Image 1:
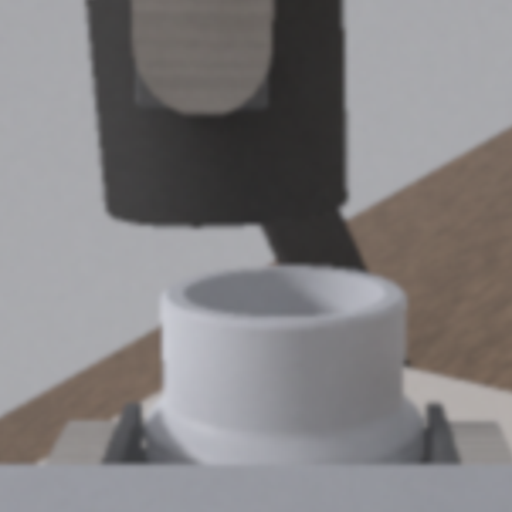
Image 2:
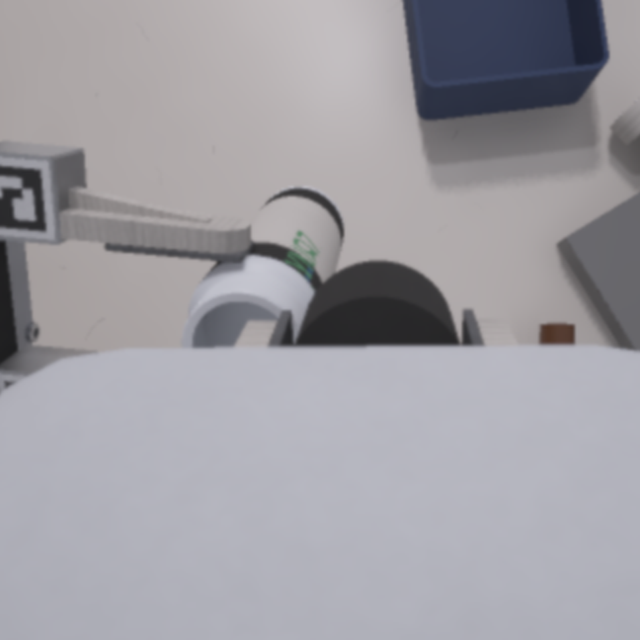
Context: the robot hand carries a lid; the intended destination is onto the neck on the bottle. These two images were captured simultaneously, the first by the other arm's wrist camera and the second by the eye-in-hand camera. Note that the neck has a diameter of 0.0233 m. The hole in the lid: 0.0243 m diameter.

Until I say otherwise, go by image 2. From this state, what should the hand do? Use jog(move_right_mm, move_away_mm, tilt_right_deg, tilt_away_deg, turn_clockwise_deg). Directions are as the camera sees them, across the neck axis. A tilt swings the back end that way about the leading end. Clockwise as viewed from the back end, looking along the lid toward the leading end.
jog(-23.6, 11.7, 0, 2, 0)
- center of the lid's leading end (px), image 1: (227, 205)
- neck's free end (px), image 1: (283, 291)
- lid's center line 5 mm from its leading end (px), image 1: (224, 161)
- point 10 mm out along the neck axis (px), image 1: (283, 185)
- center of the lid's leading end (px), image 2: (378, 333)
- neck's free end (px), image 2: (242, 348)
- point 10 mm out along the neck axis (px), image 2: (231, 370)
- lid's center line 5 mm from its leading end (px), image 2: (378, 343)
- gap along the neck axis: 0.39 cm
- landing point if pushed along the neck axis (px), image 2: (378, 326)
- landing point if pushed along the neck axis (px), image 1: (228, 239)

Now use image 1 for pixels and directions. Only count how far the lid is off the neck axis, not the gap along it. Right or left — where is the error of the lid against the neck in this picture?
Left

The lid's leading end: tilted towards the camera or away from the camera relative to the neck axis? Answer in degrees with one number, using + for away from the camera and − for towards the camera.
0
